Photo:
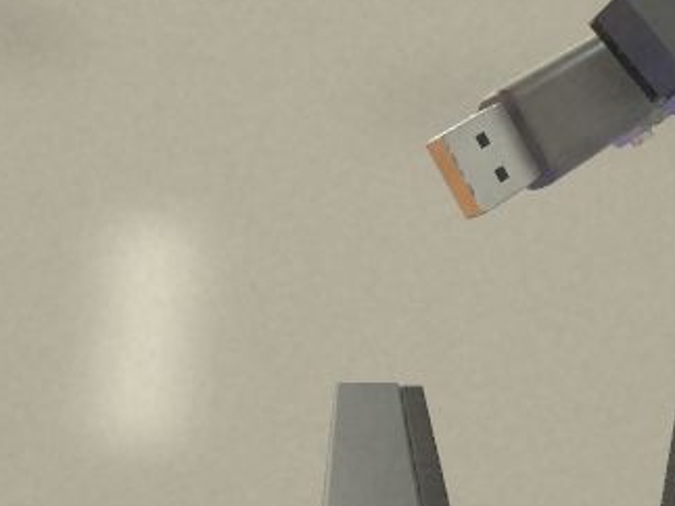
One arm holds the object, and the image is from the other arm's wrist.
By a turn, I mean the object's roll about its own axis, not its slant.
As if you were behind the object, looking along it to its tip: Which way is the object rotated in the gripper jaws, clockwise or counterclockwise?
counterclockwise
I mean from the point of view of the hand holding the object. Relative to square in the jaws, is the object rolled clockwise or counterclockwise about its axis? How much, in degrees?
counterclockwise, 13 deg
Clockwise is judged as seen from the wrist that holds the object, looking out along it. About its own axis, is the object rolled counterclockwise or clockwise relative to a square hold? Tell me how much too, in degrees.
counterclockwise, 13 deg
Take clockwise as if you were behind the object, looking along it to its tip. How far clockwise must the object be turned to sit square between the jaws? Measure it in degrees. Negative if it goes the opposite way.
13
